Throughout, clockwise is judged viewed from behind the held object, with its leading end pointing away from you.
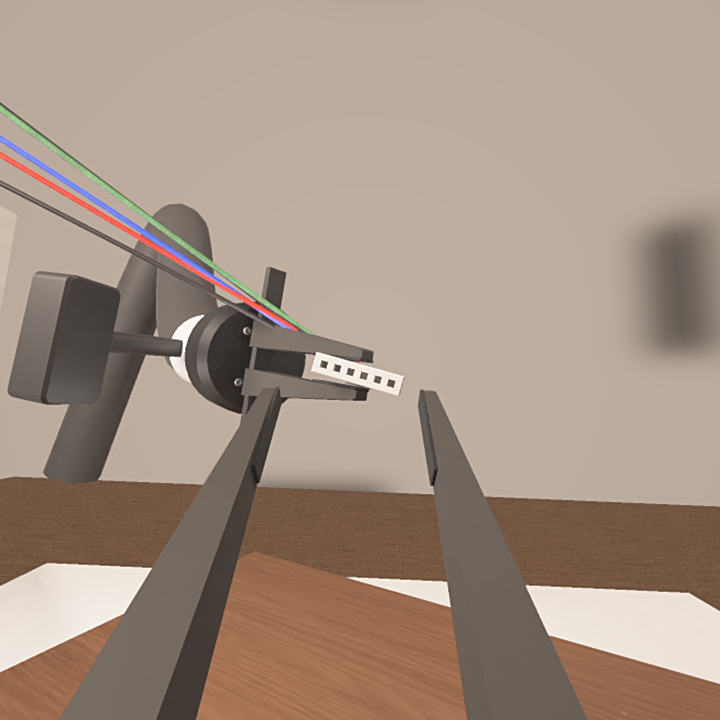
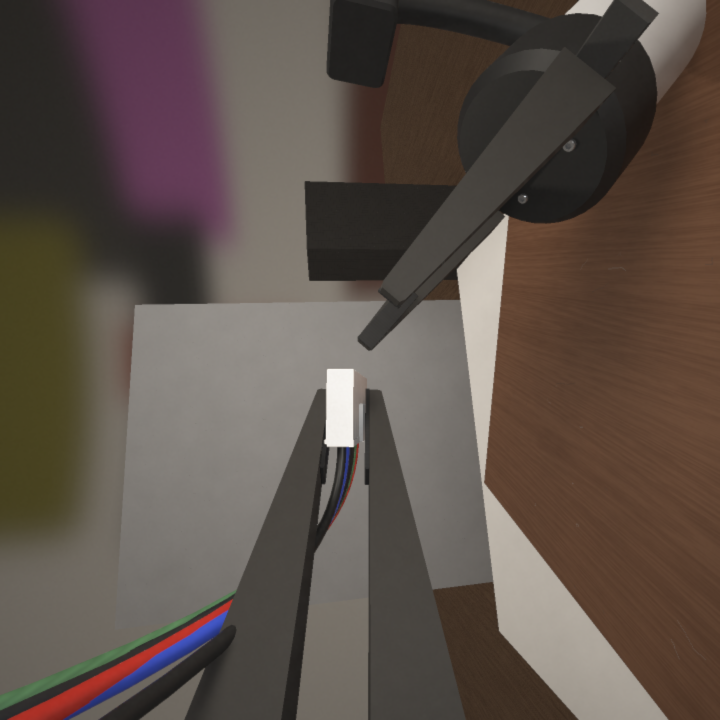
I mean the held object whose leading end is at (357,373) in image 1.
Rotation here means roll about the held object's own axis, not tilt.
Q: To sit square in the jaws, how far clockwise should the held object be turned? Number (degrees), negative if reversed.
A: +7
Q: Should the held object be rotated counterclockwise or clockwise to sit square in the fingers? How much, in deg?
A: clockwise, 7°
